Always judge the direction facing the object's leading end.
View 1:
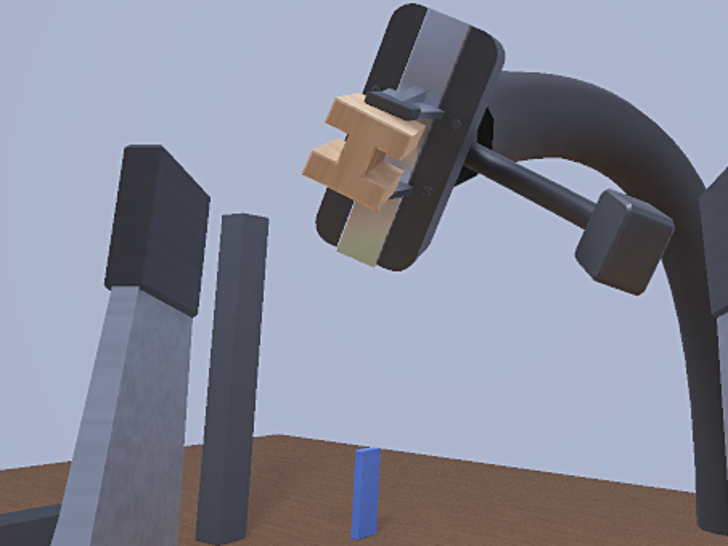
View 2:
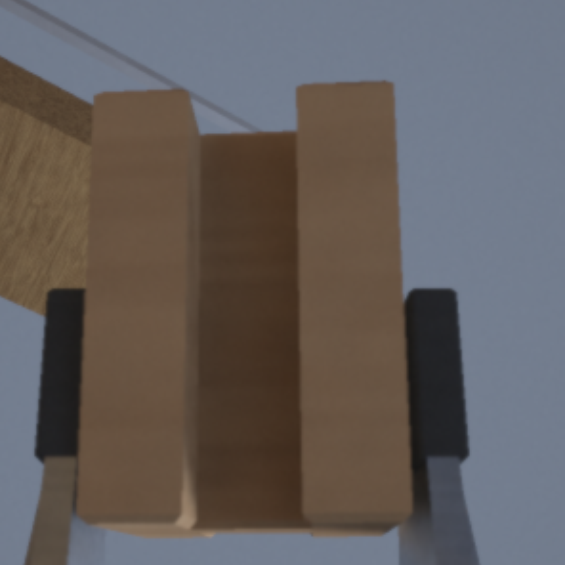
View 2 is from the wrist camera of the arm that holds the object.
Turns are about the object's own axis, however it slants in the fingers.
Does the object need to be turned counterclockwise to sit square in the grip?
yes
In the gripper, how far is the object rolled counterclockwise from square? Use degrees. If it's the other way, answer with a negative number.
-4
